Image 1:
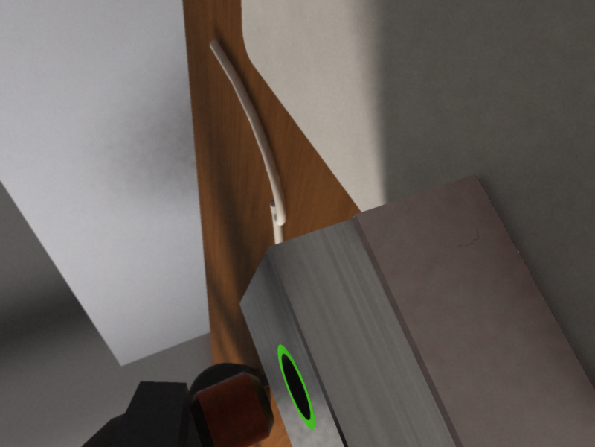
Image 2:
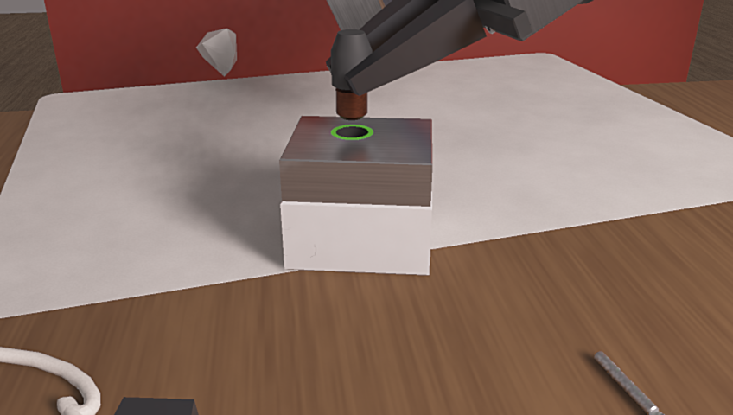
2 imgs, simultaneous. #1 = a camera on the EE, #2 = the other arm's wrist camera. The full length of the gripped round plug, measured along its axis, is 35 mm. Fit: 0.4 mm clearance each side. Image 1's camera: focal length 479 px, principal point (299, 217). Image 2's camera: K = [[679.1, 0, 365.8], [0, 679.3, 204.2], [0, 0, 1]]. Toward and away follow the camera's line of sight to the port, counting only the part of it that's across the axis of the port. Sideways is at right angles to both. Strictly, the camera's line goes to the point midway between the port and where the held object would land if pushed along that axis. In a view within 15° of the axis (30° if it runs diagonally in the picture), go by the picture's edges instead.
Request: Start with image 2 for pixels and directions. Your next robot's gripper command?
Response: It's lined up and straight, so guide it straight in.
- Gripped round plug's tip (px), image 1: (265, 399)
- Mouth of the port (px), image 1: (295, 386)
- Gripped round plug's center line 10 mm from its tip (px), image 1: (217, 421)
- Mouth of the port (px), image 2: (352, 132)
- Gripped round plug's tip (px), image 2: (352, 116)
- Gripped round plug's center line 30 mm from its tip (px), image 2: (351, 44)
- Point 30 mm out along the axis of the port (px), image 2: (351, 61)
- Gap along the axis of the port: 7 mm
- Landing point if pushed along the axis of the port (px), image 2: (352, 132)
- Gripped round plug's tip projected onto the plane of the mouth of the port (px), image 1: (295, 386)
